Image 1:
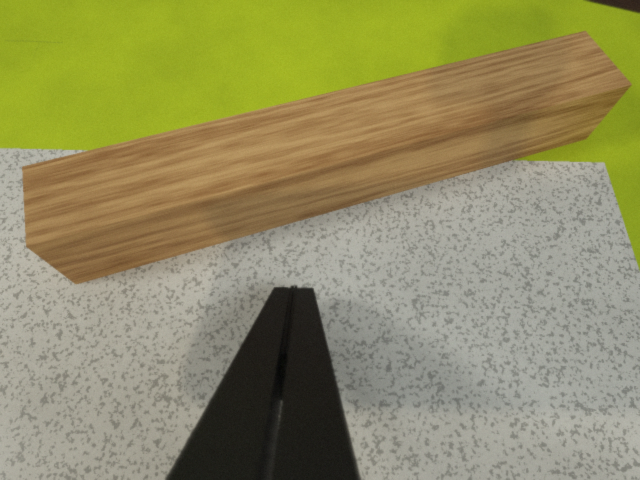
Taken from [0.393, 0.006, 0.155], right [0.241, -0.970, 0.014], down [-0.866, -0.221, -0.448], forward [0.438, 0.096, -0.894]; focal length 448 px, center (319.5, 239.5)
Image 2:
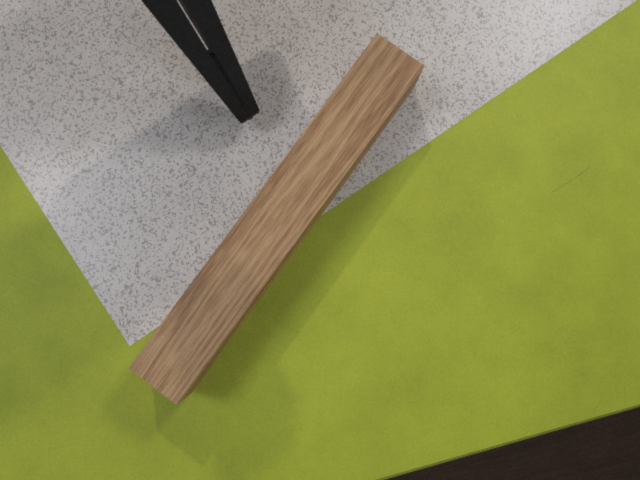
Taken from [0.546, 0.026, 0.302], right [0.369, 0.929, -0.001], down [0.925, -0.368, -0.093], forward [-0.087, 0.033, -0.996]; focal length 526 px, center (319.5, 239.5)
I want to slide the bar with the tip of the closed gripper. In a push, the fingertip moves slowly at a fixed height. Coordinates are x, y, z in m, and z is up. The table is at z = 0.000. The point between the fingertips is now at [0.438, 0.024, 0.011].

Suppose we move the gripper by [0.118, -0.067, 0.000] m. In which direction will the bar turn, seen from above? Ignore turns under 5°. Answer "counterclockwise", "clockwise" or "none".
counterclockwise

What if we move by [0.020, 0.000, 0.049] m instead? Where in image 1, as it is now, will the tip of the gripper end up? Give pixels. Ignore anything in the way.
[307, 170]

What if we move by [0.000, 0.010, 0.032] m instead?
[254, 258]
